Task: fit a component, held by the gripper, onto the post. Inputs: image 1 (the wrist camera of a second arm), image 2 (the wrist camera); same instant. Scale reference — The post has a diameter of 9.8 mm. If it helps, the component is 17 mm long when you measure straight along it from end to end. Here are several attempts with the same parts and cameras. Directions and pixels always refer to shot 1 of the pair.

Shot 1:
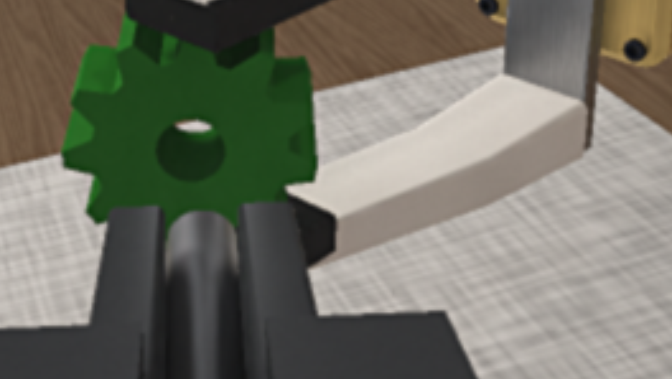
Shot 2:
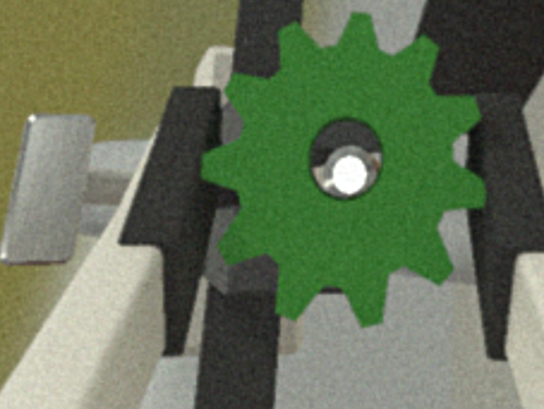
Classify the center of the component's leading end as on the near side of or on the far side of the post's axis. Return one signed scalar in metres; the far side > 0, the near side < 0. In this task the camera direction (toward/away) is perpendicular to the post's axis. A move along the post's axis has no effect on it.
0.000
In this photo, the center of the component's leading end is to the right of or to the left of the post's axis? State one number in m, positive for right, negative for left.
-0.001
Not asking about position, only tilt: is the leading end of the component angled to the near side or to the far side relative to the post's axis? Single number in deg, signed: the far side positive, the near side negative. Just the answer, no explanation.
-2.2
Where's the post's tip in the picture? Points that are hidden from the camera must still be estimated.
(201, 231)

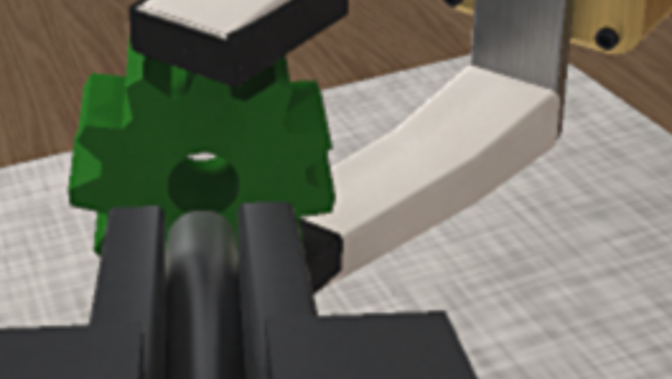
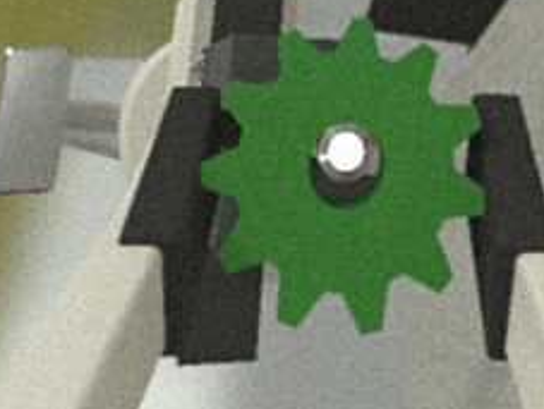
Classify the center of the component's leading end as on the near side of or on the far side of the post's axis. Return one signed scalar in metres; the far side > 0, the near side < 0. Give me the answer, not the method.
0.000
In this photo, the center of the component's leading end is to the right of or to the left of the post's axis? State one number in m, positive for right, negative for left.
0.000
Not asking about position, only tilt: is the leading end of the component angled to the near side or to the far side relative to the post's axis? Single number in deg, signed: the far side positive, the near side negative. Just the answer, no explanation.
-0.5
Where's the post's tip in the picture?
(201, 231)

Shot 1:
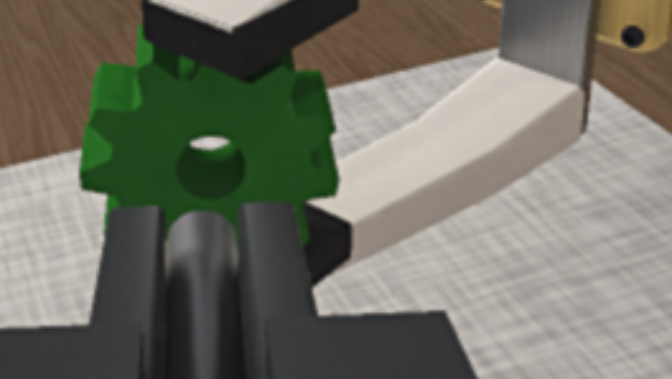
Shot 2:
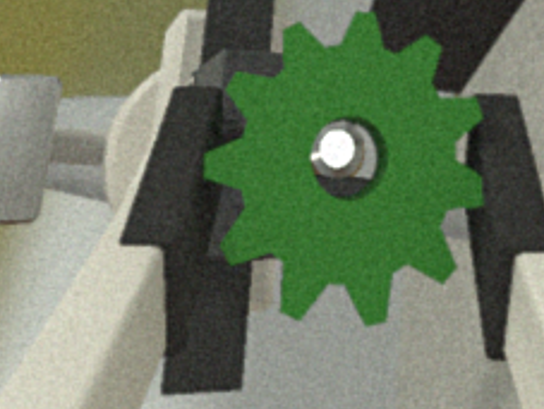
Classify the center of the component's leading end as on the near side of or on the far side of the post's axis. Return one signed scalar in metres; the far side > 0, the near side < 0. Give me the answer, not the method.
+0.001
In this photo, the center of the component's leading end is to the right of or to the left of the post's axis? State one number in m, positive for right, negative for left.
+0.002
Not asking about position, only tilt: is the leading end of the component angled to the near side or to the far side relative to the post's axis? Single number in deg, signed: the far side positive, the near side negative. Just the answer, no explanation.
-3.1
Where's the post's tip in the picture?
(201, 231)

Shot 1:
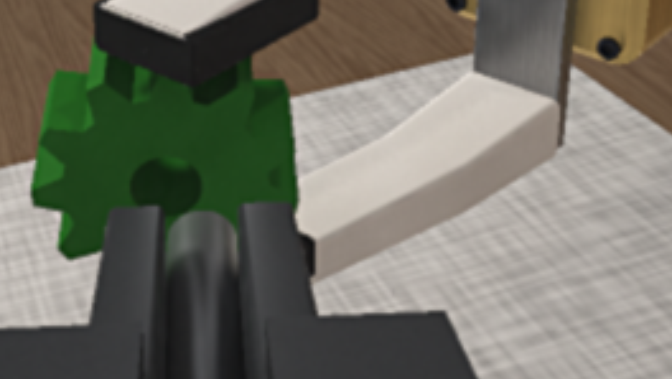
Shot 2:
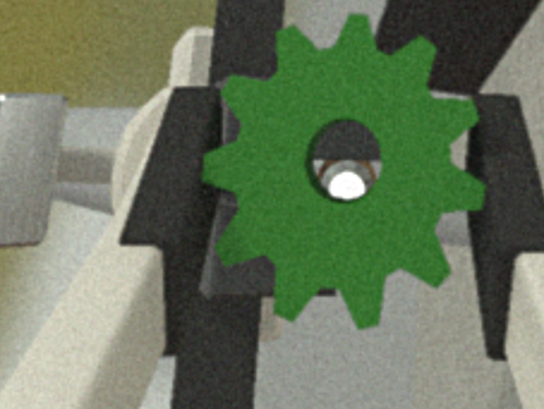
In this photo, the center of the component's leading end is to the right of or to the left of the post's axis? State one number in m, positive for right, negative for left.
-0.005
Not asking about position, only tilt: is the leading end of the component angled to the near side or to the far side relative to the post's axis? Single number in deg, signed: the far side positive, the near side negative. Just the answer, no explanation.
+2.7
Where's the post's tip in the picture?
(201, 231)

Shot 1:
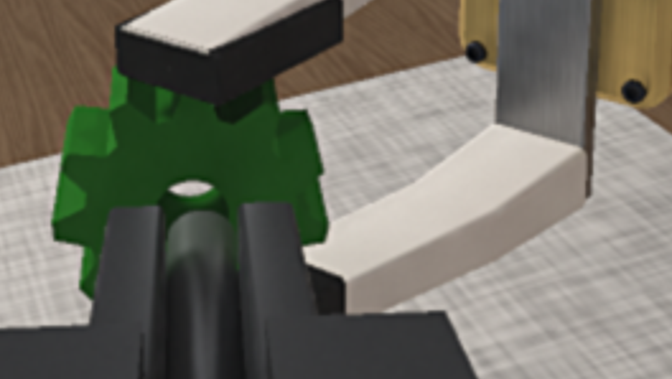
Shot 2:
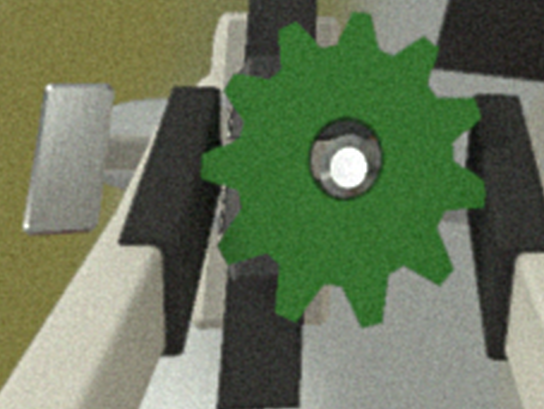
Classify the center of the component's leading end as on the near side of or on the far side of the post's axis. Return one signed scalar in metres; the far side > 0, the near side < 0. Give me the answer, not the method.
0.000
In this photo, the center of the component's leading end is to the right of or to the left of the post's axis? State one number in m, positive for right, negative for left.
-0.001
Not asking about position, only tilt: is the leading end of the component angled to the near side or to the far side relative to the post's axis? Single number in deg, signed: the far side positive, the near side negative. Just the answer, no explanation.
-5.3
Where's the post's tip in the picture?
(201, 231)

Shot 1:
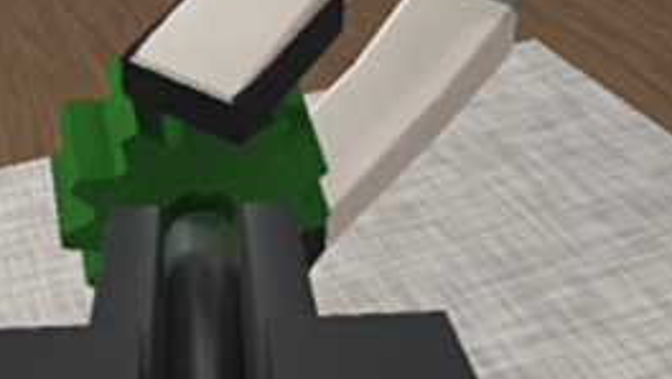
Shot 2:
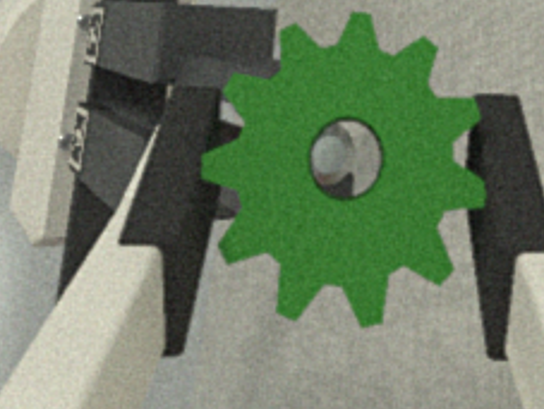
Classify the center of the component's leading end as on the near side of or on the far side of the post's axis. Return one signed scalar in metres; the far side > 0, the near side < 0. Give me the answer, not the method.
+0.001
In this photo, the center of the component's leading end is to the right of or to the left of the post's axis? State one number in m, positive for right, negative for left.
0.000
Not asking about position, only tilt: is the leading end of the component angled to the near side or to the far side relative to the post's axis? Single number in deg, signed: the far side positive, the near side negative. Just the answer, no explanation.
+13.3
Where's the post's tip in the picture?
(201, 231)
